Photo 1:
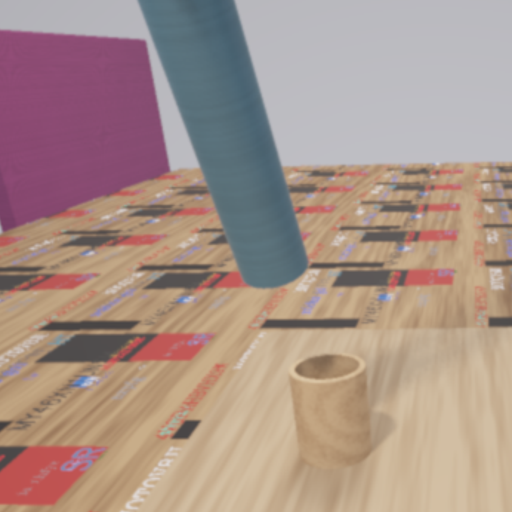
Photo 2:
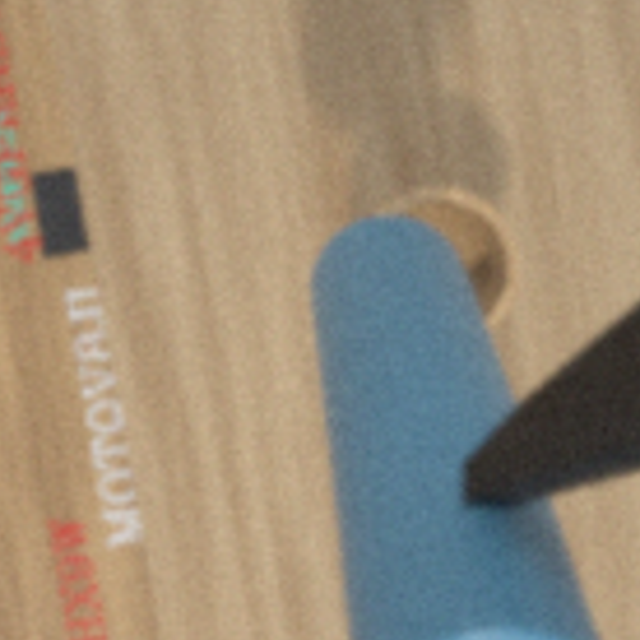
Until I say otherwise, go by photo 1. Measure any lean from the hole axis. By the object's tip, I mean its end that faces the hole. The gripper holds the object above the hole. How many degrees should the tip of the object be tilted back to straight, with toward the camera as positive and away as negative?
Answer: +19°

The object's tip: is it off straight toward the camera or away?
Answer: Away, by 19°.

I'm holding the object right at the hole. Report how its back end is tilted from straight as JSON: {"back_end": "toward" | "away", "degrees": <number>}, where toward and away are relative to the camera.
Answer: {"back_end": "toward", "degrees": 19}

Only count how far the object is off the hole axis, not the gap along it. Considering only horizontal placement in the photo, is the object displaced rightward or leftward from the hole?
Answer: It's displaced leftward.

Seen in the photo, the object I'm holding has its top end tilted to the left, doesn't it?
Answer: Yes
